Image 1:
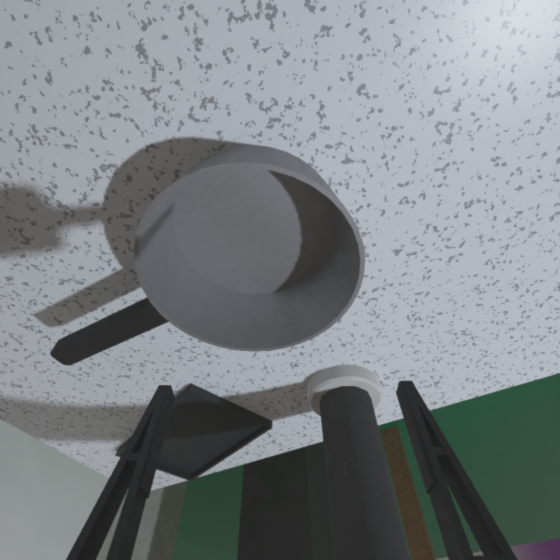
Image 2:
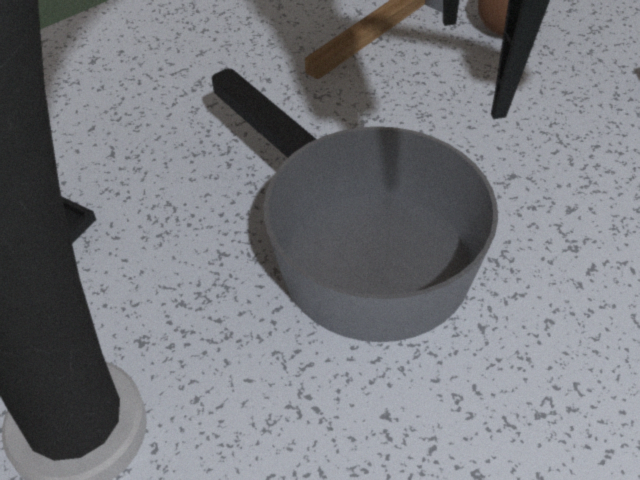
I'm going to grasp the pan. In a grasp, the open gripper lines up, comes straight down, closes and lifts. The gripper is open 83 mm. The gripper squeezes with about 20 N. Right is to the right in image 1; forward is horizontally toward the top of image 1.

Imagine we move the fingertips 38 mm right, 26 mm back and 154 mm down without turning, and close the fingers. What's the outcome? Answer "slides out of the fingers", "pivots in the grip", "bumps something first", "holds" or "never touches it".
pivots in the grip
